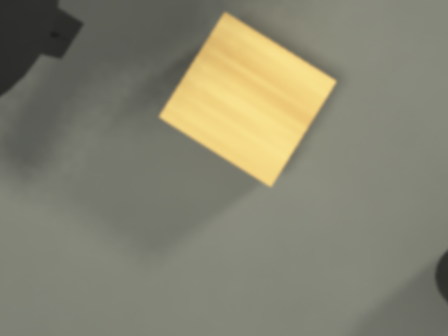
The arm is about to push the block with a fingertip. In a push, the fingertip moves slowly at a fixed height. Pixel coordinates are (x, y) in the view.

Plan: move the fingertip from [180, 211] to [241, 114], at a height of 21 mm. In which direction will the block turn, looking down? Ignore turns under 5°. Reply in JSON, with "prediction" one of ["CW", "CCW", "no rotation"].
{"prediction": "no rotation"}
